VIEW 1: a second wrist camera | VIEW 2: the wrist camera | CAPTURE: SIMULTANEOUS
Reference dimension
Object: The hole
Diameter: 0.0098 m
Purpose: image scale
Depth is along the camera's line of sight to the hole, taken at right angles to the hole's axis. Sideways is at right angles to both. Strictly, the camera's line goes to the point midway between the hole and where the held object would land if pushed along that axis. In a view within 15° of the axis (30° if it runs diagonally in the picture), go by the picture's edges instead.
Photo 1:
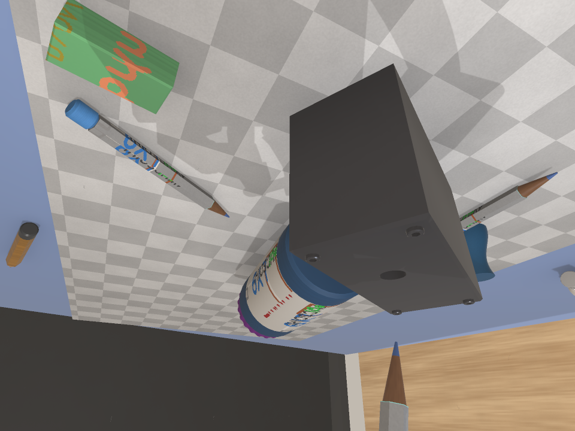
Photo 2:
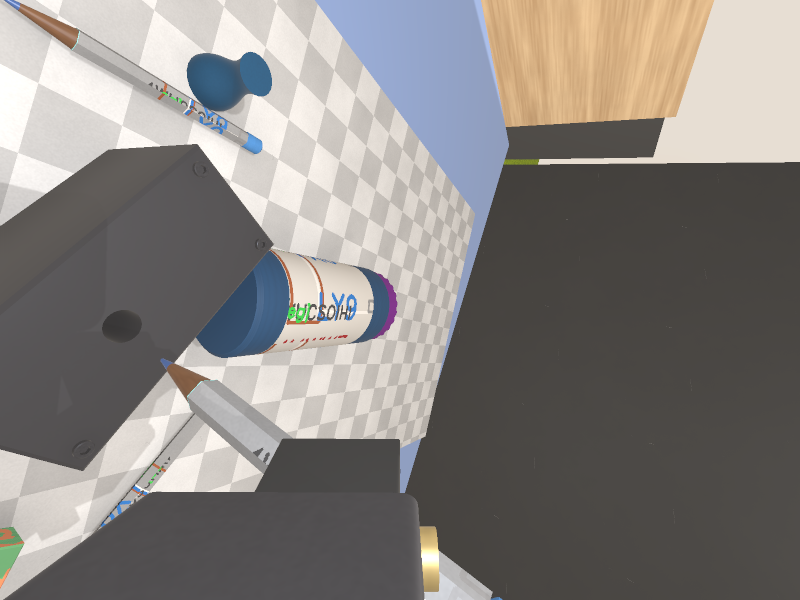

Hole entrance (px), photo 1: (392, 275)
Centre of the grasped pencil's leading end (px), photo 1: (396, 342)
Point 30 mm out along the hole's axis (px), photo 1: (406, 362)
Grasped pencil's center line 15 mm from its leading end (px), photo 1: (394, 391)
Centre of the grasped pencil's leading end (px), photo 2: (162, 359)
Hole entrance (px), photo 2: (122, 326)
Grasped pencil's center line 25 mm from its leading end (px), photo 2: (221, 408)
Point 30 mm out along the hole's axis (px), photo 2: (180, 351)
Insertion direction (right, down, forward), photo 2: [-0.86, -0.18, 0.48]
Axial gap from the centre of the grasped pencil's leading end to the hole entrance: 23.9 mm
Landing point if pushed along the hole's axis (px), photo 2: (117, 338)
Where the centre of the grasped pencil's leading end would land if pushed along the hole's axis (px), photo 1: (385, 273)

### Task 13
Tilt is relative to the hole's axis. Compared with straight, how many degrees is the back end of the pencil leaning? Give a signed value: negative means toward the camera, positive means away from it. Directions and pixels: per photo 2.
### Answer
+7°

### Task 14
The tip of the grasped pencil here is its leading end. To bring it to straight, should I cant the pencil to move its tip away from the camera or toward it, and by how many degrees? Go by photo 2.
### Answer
Tip away from the camera, 7°

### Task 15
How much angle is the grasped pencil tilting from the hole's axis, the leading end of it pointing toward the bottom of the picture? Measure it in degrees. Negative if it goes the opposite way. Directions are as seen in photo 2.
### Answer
-9

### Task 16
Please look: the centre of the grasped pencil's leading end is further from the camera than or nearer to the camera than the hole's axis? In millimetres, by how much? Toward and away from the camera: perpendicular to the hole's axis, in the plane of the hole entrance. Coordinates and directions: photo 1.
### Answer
2.8 mm nearer
